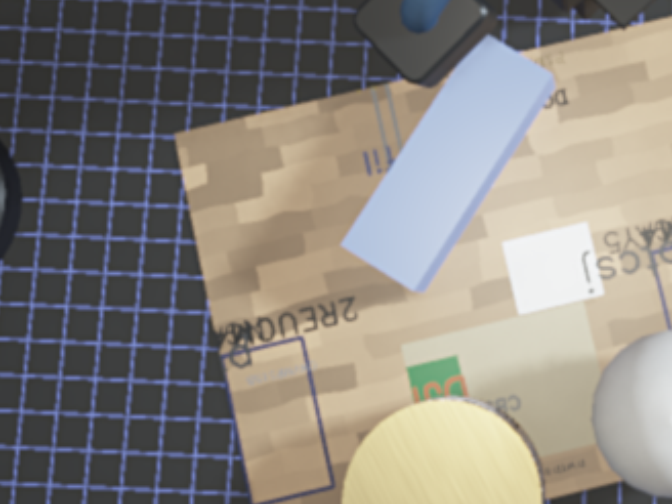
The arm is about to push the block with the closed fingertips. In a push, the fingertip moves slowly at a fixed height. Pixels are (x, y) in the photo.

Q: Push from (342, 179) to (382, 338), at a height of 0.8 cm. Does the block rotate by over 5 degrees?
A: Yes.

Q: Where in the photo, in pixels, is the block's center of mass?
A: (452, 163)

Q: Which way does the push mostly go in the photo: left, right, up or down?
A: down
